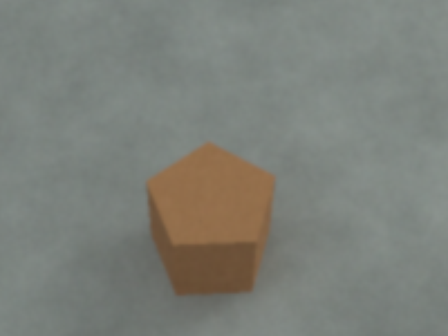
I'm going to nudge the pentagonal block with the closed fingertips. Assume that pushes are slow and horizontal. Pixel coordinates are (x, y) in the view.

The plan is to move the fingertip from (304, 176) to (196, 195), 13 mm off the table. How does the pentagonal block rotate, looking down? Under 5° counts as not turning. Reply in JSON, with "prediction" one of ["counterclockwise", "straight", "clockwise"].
{"prediction": "counterclockwise"}

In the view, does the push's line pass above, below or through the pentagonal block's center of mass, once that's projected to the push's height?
Above it

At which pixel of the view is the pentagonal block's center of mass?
(211, 223)

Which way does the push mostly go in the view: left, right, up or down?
left
